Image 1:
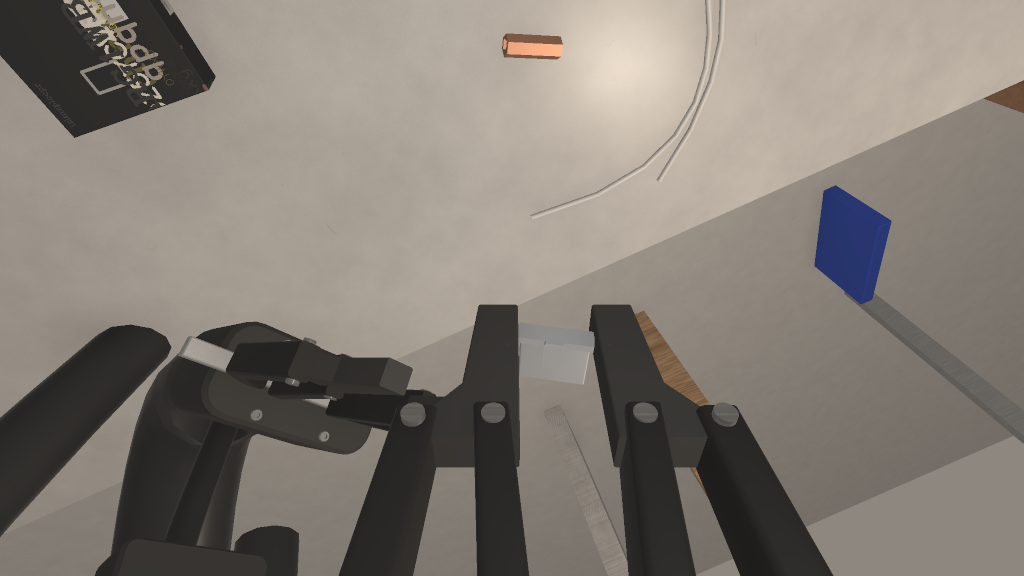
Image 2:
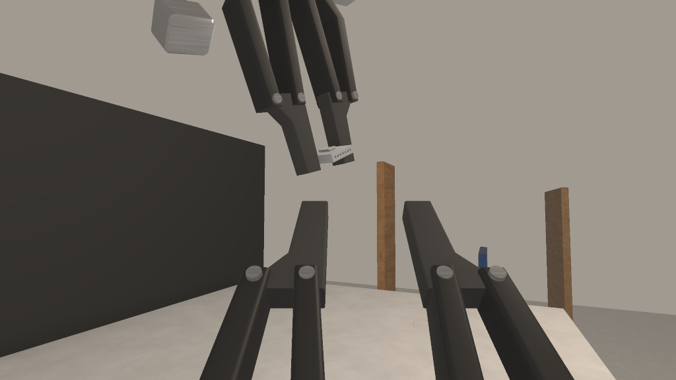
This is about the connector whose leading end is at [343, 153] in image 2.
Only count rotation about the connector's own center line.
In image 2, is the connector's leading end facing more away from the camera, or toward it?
Toward

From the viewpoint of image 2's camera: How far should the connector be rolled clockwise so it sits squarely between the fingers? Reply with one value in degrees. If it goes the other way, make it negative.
9
